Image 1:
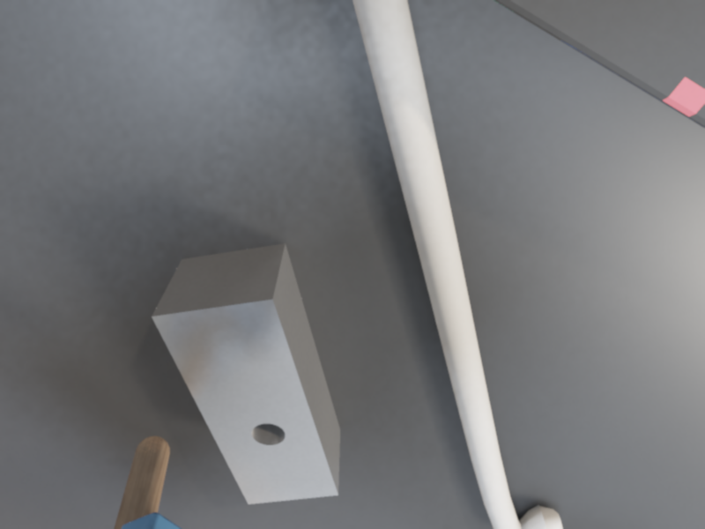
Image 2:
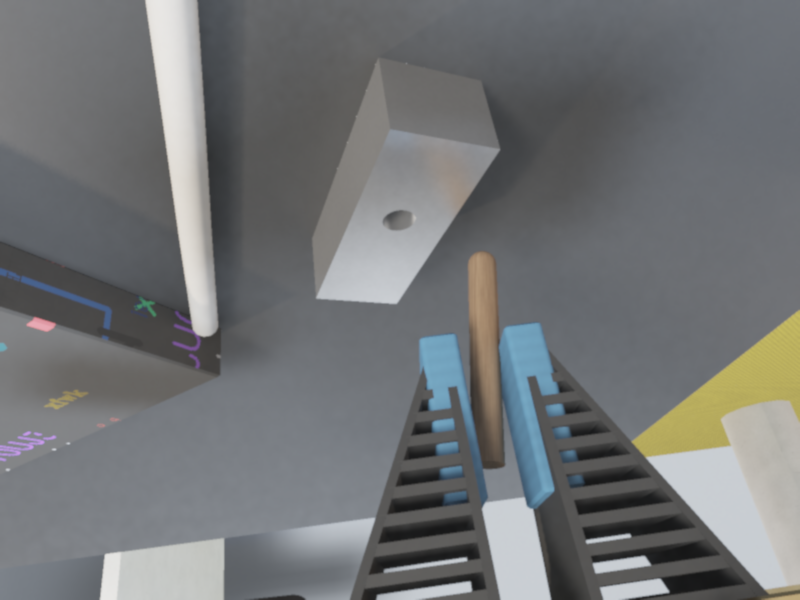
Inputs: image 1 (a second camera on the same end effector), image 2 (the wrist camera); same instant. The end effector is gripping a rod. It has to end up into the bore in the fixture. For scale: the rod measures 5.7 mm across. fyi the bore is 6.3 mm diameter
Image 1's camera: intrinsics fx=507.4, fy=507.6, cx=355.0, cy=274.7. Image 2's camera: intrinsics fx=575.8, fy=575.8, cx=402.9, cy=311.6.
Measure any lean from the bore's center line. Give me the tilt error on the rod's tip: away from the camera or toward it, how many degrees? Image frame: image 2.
Away from the camera, 2°

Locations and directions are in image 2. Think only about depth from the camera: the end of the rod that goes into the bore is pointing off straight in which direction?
Away from the camera

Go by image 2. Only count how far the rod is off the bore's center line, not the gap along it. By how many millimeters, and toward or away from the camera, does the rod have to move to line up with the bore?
13.7 mm toward the camera.

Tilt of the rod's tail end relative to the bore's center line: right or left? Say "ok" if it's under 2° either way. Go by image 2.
Left

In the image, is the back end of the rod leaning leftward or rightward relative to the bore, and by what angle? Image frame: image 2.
Leftward, 10°
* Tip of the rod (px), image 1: x=155, y=440
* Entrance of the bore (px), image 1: x=268, y=434
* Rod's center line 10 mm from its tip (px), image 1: x=144, y=487
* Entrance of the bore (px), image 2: x=399, y=220
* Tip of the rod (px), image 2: x=481, y=253
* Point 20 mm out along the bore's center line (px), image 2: x=413, y=313
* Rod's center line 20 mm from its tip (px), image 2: x=484, y=341
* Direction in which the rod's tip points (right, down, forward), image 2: [0.04, -0.88, 0.48]
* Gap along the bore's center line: 2.2 mm
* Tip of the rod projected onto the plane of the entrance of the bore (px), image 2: x=479, y=244
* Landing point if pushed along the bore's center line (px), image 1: x=159, y=430
